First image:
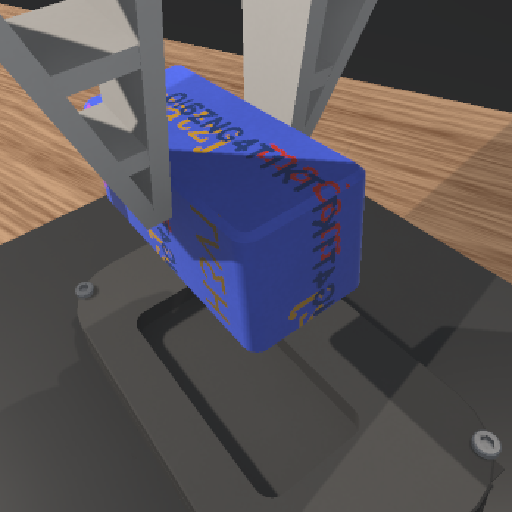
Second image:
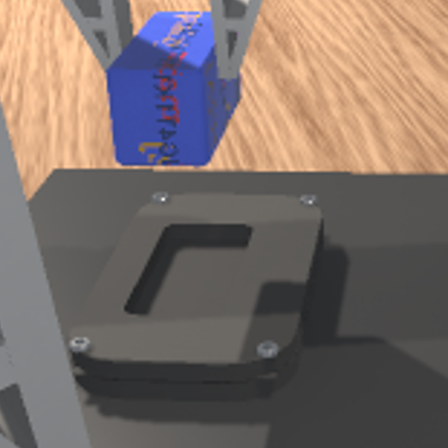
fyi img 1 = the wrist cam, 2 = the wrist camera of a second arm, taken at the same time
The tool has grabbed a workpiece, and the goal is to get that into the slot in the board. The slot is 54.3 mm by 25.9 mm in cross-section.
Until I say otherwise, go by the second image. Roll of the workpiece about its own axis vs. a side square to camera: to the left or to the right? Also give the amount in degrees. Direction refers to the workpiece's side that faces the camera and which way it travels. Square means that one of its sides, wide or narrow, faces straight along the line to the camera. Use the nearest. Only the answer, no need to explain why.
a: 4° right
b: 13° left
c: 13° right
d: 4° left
b
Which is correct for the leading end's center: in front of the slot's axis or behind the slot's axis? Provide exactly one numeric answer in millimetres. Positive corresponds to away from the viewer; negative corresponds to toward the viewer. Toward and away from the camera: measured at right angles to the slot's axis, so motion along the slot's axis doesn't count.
0.5
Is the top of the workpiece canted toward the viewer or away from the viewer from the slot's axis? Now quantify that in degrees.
0°
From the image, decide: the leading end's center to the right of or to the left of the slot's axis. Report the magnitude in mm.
Right, 0.5 mm
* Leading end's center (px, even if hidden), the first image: (217, 235)
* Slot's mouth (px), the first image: (235, 365)
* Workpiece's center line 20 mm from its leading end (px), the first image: (205, 147)
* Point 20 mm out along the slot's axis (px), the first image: (227, 306)
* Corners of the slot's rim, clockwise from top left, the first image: (131, 319), (214, 270), (368, 423), (267, 507)
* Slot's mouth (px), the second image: (192, 266)
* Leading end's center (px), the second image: (183, 129)
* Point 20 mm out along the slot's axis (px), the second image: (186, 198)
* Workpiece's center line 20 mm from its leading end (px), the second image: (176, 53)
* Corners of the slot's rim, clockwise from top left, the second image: (167, 223), (255, 224), (222, 316), (120, 314)
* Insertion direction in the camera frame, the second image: [0.01, 0.90, 0.44]
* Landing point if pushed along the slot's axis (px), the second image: (194, 265)
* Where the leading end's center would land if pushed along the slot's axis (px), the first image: (235, 362)
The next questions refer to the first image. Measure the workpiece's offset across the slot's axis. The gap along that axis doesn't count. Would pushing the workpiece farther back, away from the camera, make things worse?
Yes
